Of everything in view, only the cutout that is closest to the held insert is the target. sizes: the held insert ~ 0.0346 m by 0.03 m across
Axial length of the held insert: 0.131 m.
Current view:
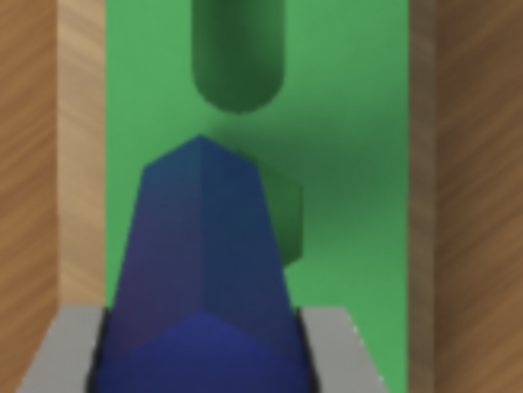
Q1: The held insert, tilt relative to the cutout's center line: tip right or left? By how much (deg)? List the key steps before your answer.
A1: Tip at (200, 199)
50 mm back along its center line: (201, 257)
If it were straight, that would be at (201, 257)
The difference has a component of 0.0 px left
At about 4.62 px/mm, that's 0.0 / 4.62 = 0.0 mm
Its tail end leans asin(0.0 / 50) = 0° that way
=> 0°
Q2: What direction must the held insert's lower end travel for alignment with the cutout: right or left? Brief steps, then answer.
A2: Tip at (200, 199), cutout at (238, 221)
Gap along the axis ≈ 9.0 mm
Pushed straight in, it lands at (200, 191)
Its miss has a component of 38.3 px left
Scale that way ≈ 3.7 px/mm
Offset = 38.3 / 3.7 = 10.4 mm
=> Right
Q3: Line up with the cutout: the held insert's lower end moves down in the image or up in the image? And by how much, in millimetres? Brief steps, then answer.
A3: Tip at (200, 199), cutout at (238, 221)
Gap along the axis ≈ 9.0 mm
Pushed straight in, it lands at (200, 191)
Its miss has a component of 30.3 px up in the image
Scale that way ≈ 3.68 px/mm
Offset = 30.3 / 3.68 = 8.2 mm
=> 8.2 mm down
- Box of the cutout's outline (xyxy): [175, 152, 302, 289]
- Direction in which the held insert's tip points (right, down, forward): [0.00, -0.03, 1.00]
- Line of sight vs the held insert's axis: 14°
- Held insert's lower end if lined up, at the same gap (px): (240, 230)
